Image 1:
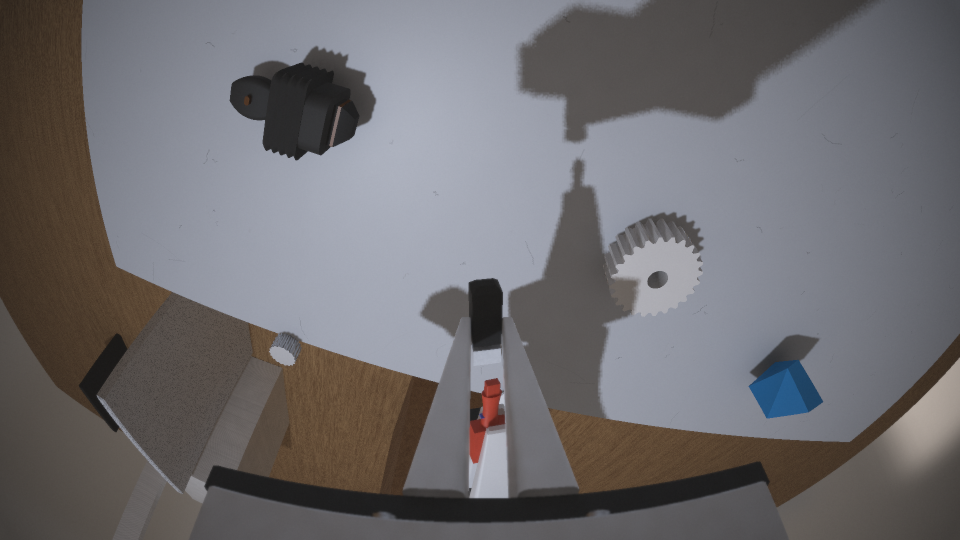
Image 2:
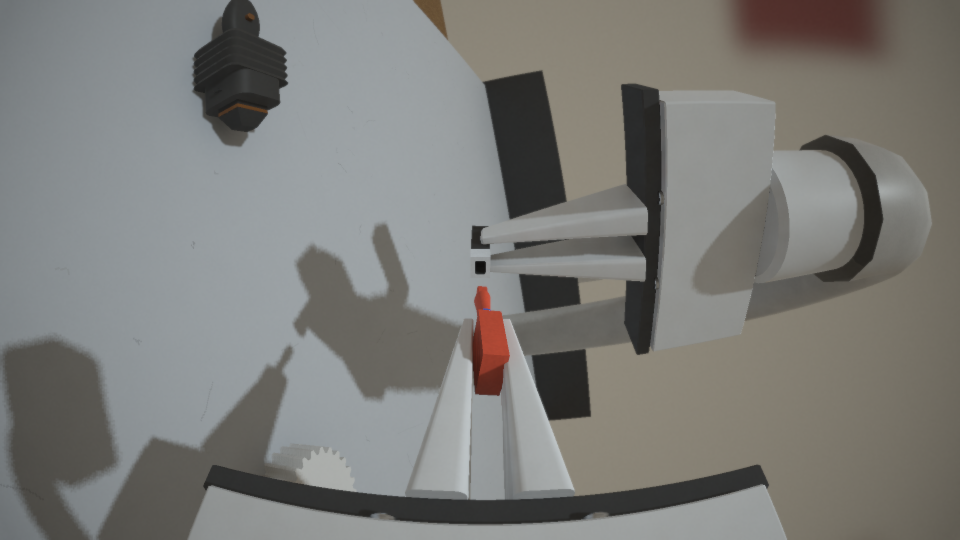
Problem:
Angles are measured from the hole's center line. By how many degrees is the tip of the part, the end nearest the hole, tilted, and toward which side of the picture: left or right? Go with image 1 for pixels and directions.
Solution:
2° to the right
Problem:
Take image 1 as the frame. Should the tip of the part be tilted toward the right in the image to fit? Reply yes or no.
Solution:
no
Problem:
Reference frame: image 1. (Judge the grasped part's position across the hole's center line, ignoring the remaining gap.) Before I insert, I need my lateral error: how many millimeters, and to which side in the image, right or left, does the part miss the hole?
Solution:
2.5 mm, right
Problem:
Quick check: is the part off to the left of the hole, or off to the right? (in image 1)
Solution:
It's off to the right.
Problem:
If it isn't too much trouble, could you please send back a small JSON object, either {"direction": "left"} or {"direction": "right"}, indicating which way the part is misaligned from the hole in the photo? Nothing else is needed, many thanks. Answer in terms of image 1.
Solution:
{"direction": "right"}
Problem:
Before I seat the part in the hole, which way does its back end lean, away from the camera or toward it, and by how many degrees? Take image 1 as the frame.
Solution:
Toward the camera, by 4 degrees.
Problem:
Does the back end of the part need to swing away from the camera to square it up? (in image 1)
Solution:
Yes
